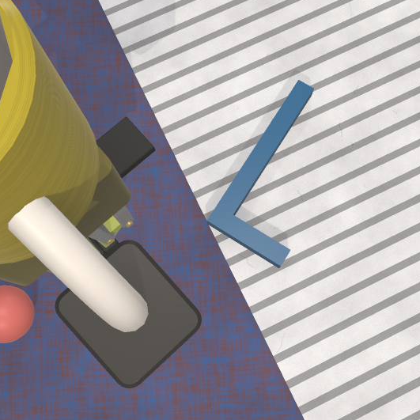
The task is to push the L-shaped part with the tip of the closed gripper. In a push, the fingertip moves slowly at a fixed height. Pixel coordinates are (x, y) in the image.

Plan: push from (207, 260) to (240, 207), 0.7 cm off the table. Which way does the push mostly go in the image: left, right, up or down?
up

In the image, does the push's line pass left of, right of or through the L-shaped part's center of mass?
Through it

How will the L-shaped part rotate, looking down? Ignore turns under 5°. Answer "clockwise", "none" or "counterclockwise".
none
